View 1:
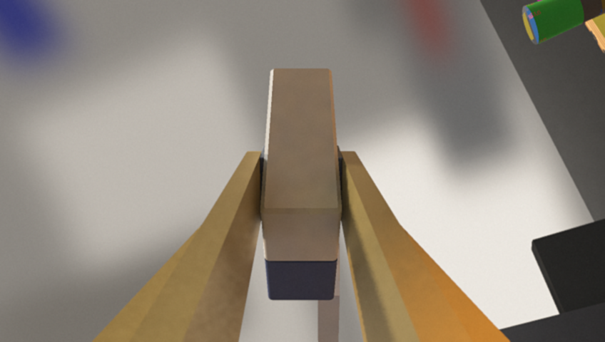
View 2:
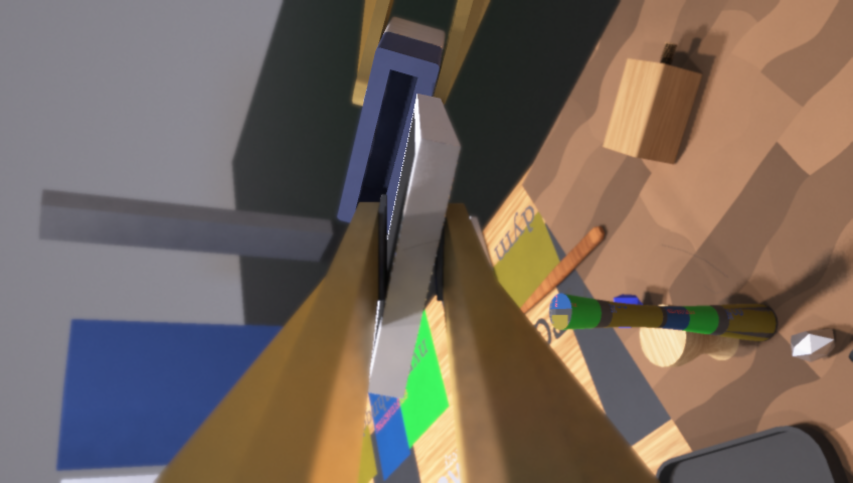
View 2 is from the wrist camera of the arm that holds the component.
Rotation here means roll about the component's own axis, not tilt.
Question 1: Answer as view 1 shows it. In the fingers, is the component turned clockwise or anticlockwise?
Anticlockwise

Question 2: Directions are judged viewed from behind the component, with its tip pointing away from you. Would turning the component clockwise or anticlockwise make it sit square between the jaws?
Anticlockwise
